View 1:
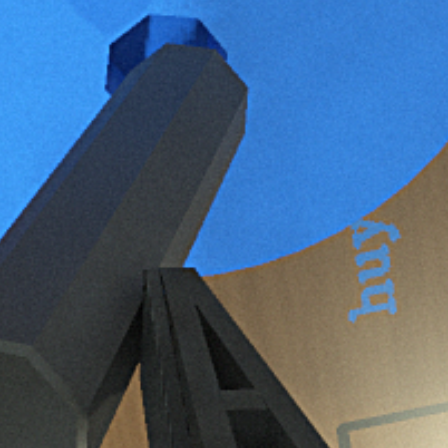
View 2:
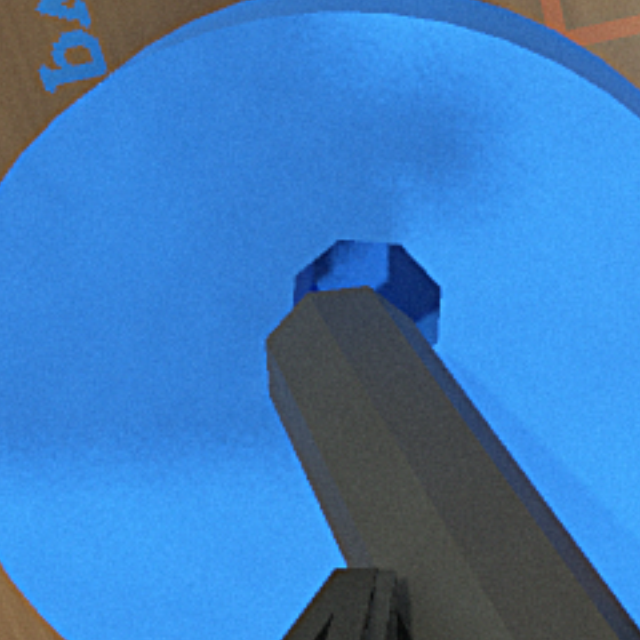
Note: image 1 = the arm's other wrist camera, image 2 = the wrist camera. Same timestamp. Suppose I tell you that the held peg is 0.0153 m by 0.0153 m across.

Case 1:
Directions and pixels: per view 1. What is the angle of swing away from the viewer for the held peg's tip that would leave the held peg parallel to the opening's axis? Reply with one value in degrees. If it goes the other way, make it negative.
-7
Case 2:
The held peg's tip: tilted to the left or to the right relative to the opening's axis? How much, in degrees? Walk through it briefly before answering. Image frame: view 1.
Tip at [188, 100]
50 mm back along its center line: [61, 309]
If it were straight, that would be at [258, 335]
The difference has a component of 182.9 px to the left
At about 11.23 px/mm, that's 182.9 / 11.23 = 16.3 mm
Its back end leans asin(16.3 / 50) = 19° that way, so its tip points to the right
Answer: Right, 19°
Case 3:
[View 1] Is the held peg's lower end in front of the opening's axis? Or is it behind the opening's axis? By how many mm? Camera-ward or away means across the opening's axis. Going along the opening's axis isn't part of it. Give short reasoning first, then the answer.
View 1: tip at [188, 100], opening at [166, 71]
View 2: tip at [339, 354], opening at [366, 309]
Let g be the gap along the axis, d the offset away from view 1's camera, and s the offset to the right in view 1
s ≈ 1.8 mm
In view 1 it looks 4.3 mm out along the axis: 0.41 g + 0.91 d - 0.01 s = 4.3
In view 2 it looks 5.2 mm out along the axis: 0.39 g - 0.77 d + 0.51 s = 5.2
Solving: g = 10.8 mm, d = -0.1 mm
Answer: In front, 0.1 mm
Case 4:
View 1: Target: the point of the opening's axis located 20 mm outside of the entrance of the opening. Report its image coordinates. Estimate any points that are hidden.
[183, 136]
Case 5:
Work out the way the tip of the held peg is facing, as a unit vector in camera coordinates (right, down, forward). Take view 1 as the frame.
[0.29, -0.33, 0.90]
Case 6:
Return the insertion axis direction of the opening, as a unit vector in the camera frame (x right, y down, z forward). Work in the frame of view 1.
[-0.06, -0.37, 0.93]
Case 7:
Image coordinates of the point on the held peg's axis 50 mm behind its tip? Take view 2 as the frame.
[495, 619]
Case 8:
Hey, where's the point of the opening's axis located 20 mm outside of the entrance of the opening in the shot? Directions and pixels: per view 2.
[345, 386]
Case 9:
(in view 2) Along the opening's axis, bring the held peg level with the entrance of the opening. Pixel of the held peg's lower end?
[351, 315]
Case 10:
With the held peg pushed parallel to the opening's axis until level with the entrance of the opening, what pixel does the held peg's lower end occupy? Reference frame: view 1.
[178, 67]
